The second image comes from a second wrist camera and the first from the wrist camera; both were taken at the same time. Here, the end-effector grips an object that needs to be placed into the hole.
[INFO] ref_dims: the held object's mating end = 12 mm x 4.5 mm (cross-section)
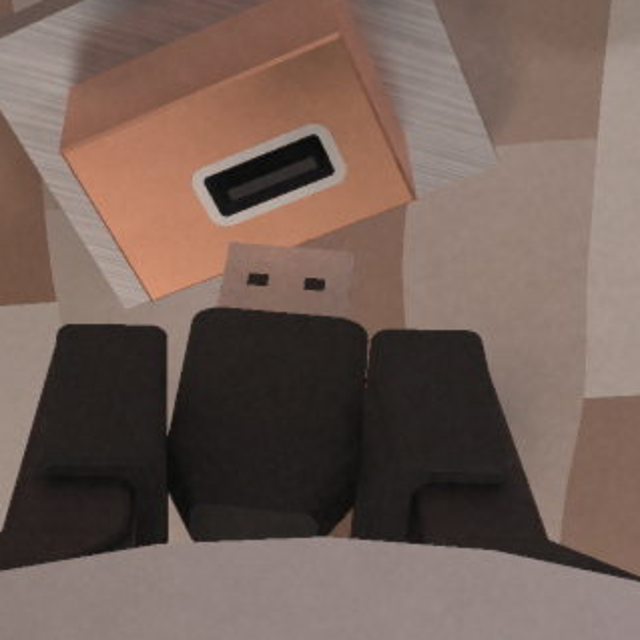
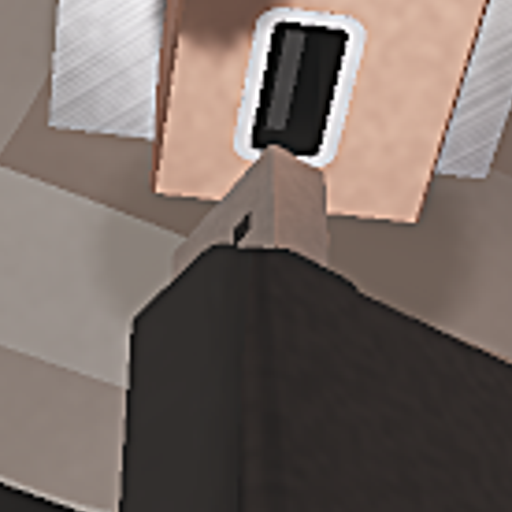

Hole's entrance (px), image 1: (268, 176)
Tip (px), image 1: (290, 263)
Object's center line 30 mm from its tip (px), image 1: (259, 485)
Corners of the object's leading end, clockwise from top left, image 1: (229, 240), (353, 250), (350, 287), (228, 276)
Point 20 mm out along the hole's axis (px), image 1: (273, 289)
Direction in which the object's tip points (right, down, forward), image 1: [0.13, -0.67, 0.73]
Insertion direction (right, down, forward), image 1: [0.02, -0.63, 0.78]
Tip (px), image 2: (247, 213)
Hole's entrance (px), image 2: (297, 91)
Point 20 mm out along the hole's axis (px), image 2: (297, 309)
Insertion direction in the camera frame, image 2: [-0.02, -0.81, 0.59]
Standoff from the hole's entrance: 1.2 cm
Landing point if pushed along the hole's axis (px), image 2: (250, 90)
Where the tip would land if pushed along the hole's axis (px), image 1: (286, 199)

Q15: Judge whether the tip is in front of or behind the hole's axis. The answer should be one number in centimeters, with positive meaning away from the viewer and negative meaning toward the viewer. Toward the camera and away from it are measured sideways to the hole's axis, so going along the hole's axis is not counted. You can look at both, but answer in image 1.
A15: 0.3

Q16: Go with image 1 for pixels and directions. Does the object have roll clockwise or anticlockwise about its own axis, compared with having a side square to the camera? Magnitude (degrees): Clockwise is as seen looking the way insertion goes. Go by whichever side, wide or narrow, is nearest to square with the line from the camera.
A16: Anticlockwise, 3°

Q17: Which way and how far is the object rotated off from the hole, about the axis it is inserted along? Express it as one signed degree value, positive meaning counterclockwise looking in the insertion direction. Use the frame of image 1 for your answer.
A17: -26°

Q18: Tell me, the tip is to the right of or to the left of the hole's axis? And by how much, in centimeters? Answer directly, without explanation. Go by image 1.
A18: Right, 0.2 cm

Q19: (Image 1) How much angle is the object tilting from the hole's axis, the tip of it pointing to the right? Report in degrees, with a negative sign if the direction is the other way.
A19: 7

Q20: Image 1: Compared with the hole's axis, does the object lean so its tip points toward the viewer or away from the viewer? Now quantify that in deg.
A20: Toward, 3°

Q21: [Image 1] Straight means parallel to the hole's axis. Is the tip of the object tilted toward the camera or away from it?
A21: toward
